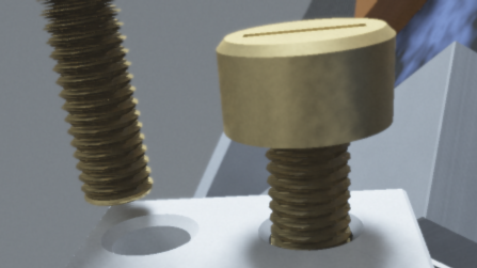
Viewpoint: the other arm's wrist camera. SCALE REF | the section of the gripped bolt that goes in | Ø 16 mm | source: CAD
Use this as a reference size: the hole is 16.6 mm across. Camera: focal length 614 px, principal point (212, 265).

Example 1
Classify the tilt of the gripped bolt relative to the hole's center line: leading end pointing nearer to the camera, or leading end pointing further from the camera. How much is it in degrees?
0°

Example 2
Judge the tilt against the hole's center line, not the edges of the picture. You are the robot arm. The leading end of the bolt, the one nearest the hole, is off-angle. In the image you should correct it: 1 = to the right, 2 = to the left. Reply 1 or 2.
2

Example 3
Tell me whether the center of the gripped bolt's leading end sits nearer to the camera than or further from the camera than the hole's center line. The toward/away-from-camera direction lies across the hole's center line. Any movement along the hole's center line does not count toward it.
Further

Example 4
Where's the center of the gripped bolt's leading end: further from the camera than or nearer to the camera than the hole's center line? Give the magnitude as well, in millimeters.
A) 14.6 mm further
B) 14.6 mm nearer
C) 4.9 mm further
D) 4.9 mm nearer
A

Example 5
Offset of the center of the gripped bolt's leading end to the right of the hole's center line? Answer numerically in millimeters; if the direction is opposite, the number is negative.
-5.1
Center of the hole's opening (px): (150, 233)
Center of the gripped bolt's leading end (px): (119, 193)
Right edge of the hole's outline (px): (189, 226)
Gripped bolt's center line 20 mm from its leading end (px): (99, 104)
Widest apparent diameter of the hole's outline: 80 px
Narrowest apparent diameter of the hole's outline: 32 px
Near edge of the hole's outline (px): (153, 249)
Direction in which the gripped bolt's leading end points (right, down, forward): [0.13, 0.88, 0.46]
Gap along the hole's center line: 4.5 mm
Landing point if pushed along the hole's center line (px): (122, 212)
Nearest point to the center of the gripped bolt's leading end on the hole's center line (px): (146, 213)
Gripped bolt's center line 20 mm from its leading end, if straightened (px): (102, 103)
